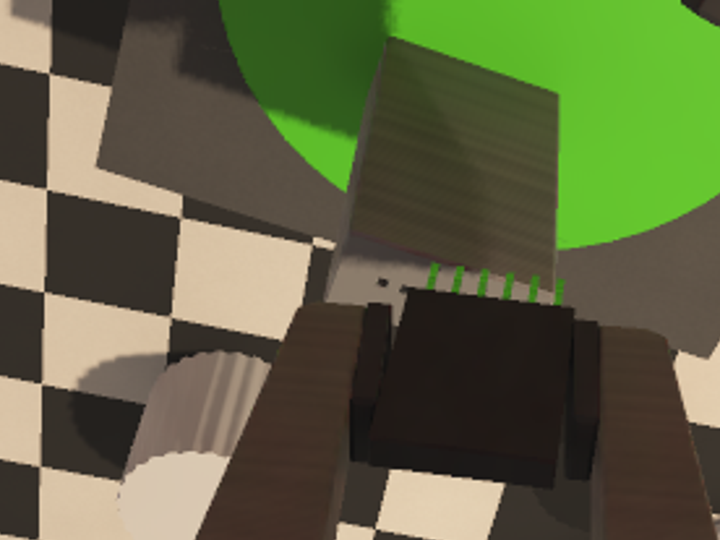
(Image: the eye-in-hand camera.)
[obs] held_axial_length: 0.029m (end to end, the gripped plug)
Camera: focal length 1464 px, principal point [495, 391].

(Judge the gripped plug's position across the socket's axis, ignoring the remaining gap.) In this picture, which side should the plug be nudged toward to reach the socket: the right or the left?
It should be nudged toward the left.
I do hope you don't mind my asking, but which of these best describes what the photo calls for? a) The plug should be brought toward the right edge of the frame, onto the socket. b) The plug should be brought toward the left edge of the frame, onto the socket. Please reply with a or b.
b
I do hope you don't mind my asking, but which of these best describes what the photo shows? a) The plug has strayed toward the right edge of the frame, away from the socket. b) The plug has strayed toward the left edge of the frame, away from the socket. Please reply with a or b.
a
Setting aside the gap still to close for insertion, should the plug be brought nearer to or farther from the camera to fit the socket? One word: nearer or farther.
farther
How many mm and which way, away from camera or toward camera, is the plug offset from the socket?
8.4 mm toward the camera.
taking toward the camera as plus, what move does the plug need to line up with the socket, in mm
-8.4 mm
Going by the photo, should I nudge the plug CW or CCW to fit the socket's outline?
Nudge it 16° CW.
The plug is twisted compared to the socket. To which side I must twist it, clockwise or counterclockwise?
Clockwise
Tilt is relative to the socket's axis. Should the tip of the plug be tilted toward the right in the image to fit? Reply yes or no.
no
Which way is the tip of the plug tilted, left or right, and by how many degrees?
Right, 4 degrees
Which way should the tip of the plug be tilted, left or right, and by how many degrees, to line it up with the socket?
Left, 4 degrees
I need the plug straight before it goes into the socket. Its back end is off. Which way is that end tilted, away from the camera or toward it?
Toward the camera.
